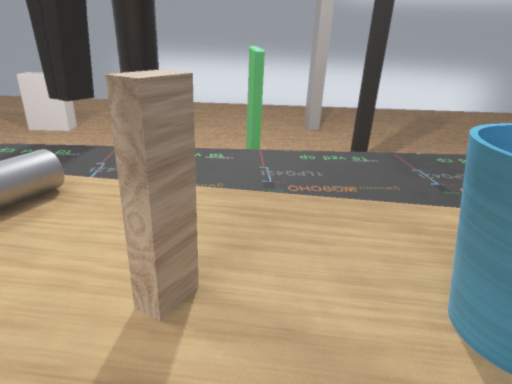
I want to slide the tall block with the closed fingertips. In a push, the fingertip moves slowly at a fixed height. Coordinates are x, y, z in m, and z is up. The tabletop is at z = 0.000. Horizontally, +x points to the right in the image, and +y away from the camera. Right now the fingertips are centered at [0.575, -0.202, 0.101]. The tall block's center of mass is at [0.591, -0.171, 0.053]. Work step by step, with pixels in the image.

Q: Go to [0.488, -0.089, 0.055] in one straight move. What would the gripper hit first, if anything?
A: Path of the gripper's tip: [72, 97] to [33, 136]
Height above the table: 0.101 m to 0.055 m
Nothing is in the way.
Answer: Nothing
